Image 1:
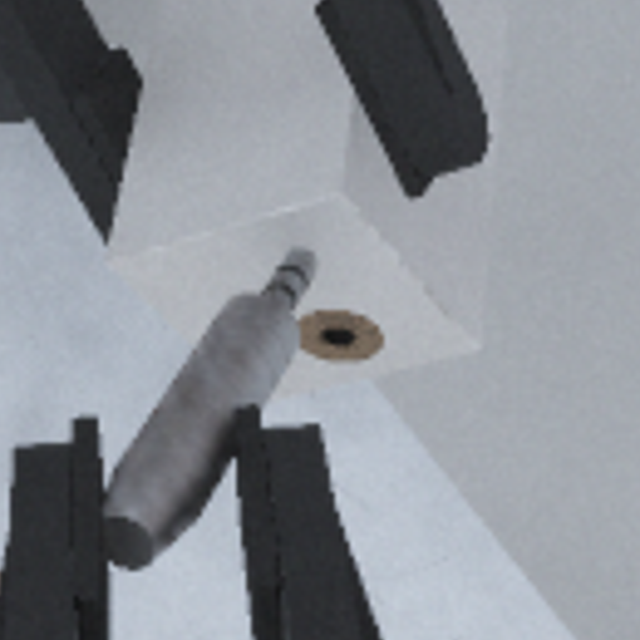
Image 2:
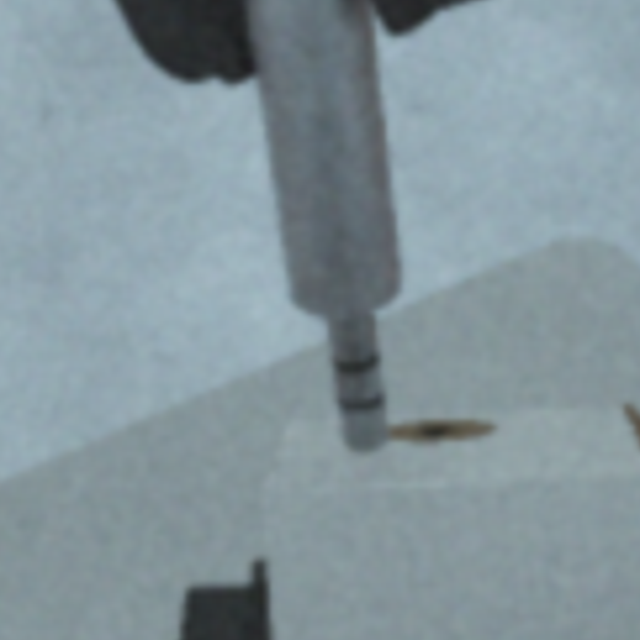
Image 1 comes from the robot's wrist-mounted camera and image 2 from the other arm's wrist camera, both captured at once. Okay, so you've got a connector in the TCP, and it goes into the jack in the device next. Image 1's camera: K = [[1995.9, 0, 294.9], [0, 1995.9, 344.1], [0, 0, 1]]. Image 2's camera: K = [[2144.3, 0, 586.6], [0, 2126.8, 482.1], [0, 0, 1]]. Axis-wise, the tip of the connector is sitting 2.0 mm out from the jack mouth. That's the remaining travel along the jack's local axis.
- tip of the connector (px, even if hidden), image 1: (303, 260)
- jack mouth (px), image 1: (338, 336)
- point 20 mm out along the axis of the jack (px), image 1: (317, 499)
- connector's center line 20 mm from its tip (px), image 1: (238, 363)
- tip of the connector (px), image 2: (366, 444)
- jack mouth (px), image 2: (437, 430)
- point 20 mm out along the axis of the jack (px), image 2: (426, 187)
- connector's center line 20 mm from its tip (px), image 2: (336, 215)
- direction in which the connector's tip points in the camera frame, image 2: [0.04, 0.79, 0.61]
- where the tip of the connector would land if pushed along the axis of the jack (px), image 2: (368, 469)
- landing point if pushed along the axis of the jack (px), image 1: (305, 245)
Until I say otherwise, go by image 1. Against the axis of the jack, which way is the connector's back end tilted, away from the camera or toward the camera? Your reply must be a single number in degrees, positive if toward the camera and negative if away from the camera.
+22
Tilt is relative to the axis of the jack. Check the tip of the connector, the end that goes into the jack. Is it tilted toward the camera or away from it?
Away from it
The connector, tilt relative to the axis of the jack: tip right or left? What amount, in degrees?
13 degrees right
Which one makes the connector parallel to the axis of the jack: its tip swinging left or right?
left
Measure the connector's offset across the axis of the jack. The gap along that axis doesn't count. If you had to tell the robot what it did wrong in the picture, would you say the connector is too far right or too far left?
I'd say it's too far left.
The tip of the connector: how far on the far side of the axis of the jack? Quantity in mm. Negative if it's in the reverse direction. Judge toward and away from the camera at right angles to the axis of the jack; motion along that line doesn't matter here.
-15.1
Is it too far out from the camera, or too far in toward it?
Too far in toward the camera, 15.1 mm.
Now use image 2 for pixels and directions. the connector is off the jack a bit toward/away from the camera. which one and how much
toward, 14.7 mm
